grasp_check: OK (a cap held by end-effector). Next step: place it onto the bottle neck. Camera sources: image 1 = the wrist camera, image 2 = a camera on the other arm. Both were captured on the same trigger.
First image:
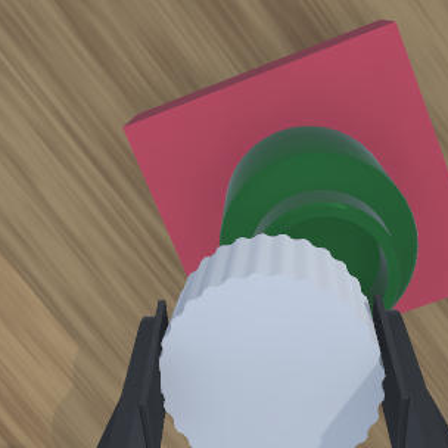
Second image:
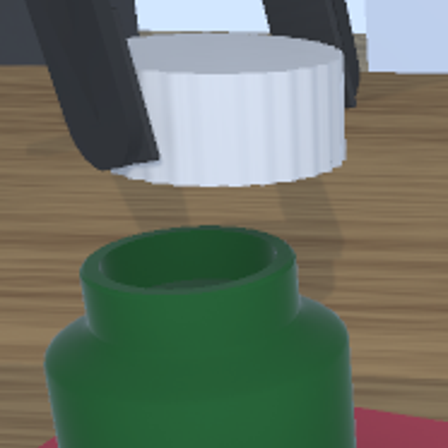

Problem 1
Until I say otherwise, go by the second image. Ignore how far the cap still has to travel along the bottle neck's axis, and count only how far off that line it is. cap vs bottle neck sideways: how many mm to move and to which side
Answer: 8.5 mm, left
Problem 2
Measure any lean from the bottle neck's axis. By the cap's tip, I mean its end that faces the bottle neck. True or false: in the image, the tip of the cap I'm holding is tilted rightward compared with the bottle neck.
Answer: False
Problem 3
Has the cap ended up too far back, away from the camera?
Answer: Yes
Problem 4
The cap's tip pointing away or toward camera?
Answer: toward
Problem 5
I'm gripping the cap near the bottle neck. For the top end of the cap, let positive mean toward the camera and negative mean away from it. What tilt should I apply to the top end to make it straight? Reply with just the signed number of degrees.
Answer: 2
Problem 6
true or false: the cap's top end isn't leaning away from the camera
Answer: false
